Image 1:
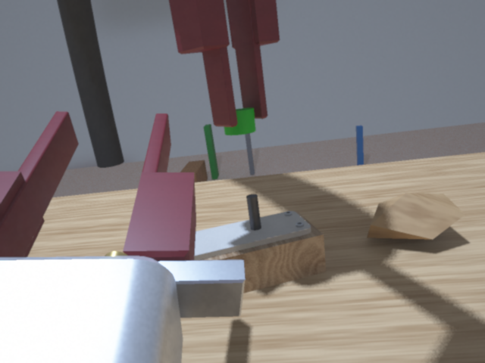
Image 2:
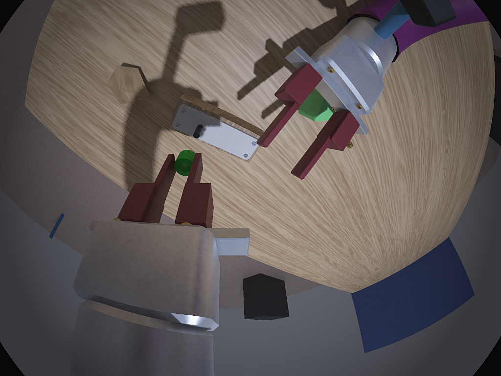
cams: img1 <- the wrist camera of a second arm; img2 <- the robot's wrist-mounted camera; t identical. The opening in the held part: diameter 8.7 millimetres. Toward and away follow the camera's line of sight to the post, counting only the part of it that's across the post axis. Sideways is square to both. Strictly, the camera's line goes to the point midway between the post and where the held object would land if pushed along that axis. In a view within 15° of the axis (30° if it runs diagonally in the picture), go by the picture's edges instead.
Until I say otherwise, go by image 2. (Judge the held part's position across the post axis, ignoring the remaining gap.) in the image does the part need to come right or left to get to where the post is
left

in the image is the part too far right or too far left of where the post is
too far right

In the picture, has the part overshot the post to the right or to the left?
It has overshot to the right.

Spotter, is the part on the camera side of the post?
No

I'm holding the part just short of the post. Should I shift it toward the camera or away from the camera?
I should shift it toward the camera.
